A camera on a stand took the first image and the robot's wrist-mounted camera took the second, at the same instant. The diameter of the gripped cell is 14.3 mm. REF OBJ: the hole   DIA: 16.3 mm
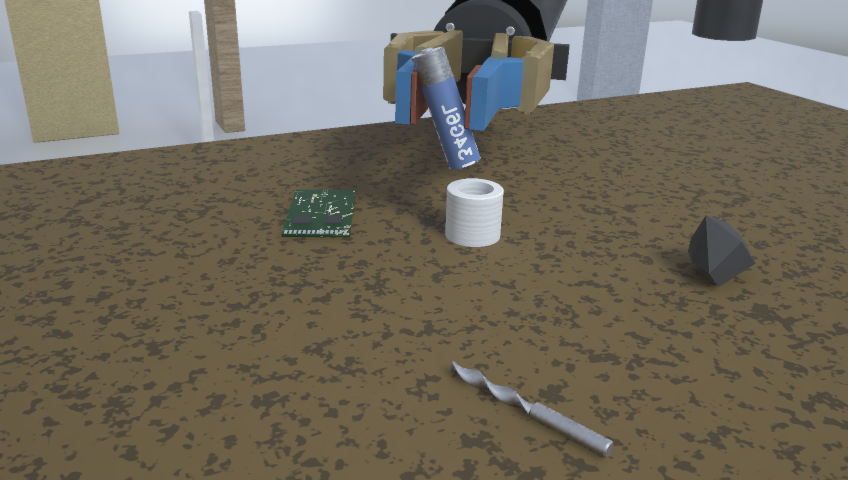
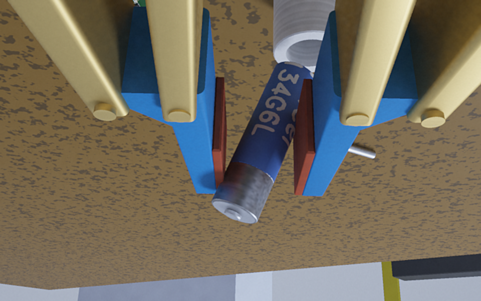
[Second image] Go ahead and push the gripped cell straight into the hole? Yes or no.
No. Swing the gripped cell's rear end 21 degrees right and 5 degrees away from the camera, pivoting on its tip. Shift the gripped cell 5 mm right and 3 mm away from the camera. Then slide it straight in.
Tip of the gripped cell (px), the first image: (465, 163)
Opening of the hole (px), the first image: (475, 188)
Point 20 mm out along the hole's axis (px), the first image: (477, 144)
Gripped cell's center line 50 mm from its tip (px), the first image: (427, 52)
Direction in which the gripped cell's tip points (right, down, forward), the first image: [0.33, 0.89, 0.30]
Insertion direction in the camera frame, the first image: [-0.02, 0.91, 0.42]
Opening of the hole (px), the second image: (310, 53)
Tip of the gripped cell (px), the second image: (295, 75)
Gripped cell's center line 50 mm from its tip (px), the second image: (233, 212)
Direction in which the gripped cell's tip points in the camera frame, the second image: [0.39, -0.84, 0.38]
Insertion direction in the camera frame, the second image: [0.03, -0.92, 0.38]
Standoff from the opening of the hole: 10 mm
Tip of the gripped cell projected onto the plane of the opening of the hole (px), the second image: (295, 49)
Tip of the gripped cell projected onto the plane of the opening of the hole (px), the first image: (464, 185)
